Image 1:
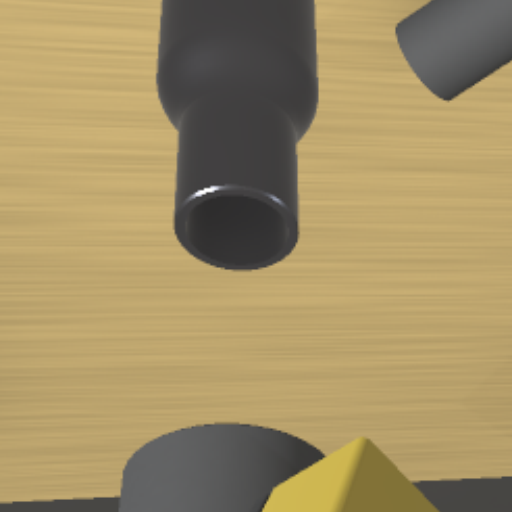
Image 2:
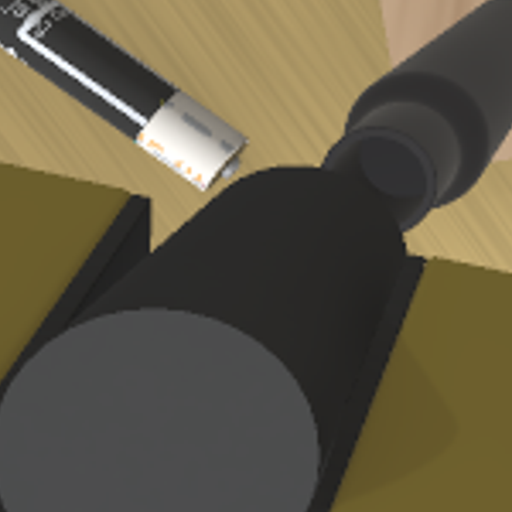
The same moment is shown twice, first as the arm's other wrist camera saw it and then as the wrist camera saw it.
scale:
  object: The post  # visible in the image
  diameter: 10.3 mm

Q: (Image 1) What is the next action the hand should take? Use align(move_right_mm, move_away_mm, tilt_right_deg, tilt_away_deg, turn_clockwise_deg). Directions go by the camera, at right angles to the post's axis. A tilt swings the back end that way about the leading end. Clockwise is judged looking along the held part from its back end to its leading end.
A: align(0.1, 0.0, 2, -2, 0)
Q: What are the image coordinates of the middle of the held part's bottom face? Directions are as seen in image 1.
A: (233, 480)
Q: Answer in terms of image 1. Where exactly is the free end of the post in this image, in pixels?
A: (237, 231)
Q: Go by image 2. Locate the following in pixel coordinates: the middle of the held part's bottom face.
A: (299, 268)
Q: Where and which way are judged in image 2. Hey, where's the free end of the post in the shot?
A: (378, 183)
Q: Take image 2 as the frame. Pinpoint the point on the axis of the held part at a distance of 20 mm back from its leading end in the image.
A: (223, 369)
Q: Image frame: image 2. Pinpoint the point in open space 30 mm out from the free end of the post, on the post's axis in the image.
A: (286, 280)
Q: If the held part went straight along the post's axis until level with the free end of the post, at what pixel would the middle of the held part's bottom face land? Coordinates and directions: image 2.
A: (378, 183)
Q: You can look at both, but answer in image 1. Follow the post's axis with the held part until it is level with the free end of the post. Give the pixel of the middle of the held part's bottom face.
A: (236, 231)
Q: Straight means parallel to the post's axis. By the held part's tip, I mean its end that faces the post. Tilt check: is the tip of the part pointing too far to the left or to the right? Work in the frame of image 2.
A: left
